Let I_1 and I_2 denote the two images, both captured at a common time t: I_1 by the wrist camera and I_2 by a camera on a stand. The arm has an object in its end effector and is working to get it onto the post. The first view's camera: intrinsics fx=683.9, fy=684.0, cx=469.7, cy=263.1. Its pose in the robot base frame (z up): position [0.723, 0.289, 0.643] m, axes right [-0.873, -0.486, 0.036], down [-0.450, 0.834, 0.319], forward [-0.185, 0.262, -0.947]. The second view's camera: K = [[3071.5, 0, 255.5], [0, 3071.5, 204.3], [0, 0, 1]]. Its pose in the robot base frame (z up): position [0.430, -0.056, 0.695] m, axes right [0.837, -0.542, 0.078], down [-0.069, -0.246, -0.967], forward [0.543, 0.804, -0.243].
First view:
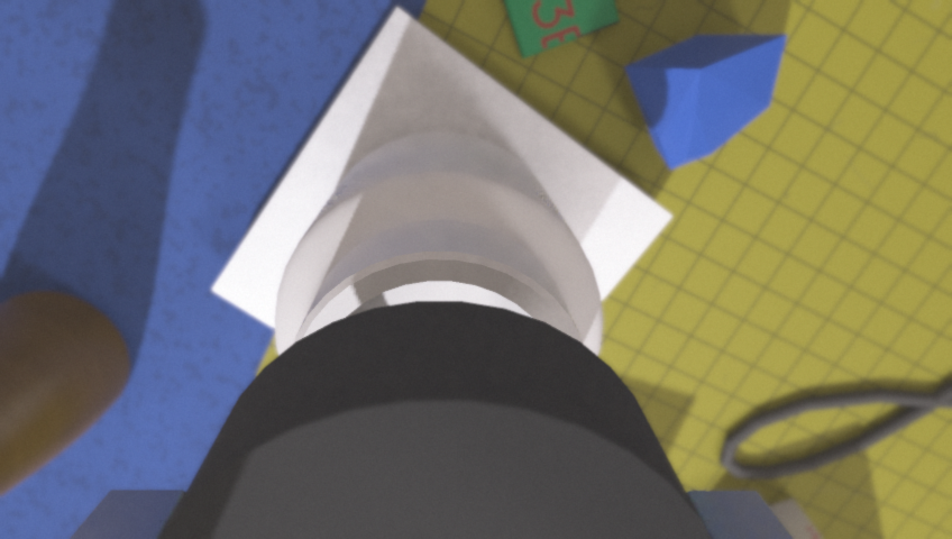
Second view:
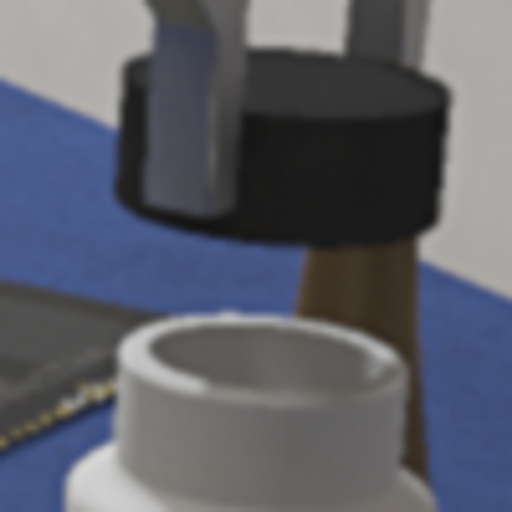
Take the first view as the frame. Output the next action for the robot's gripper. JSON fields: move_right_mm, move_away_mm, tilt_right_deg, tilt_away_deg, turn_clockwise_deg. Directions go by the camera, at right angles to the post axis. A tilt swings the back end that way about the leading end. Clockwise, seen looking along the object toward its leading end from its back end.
{"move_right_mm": -0.1, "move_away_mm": 0.0, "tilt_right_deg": 0, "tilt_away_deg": 0, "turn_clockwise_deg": 0}

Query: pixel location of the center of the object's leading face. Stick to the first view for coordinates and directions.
(438, 509)

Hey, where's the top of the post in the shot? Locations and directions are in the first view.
(439, 399)

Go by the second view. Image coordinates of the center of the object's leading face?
(276, 205)

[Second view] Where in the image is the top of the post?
(264, 355)

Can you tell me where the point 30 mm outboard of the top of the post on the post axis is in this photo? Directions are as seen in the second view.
(279, 175)

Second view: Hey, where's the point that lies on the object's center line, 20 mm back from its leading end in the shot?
(286, 83)

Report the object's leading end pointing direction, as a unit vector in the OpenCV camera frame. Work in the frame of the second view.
[-0.08, 0.97, 0.25]

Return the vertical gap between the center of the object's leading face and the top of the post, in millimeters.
25.1 mm

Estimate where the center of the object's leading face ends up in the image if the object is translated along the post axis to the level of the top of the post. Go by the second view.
(264, 356)

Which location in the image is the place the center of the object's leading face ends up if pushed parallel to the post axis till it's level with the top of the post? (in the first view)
(439, 399)

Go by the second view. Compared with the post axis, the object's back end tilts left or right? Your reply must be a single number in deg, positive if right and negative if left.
0

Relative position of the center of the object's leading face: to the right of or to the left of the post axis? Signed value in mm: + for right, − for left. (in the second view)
0.0
